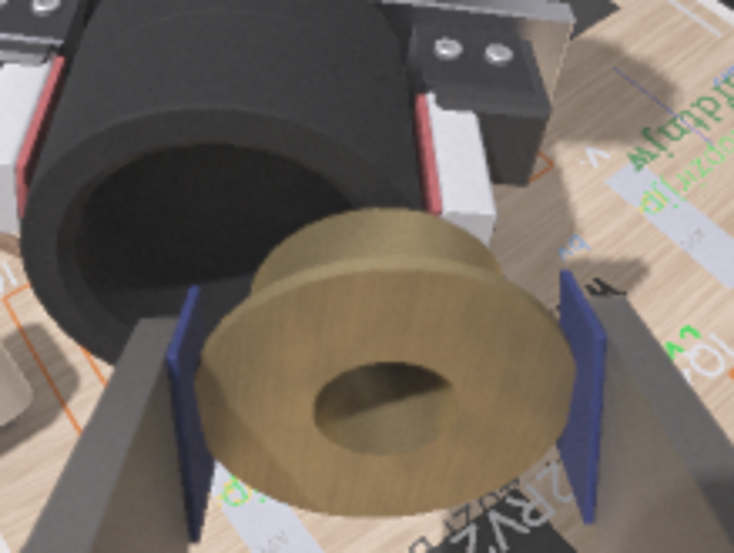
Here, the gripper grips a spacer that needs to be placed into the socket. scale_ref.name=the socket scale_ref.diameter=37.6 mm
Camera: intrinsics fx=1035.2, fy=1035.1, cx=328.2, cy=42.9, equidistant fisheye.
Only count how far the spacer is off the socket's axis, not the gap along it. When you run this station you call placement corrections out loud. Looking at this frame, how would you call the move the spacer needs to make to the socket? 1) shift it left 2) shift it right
1

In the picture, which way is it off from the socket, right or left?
right

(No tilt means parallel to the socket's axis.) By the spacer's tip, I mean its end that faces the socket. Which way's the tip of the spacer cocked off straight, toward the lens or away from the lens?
Away

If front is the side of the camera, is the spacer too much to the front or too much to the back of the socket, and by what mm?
Too much to the back, 2 mm.

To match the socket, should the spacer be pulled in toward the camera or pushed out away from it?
Pulled in

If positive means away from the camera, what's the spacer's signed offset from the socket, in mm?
+2 mm
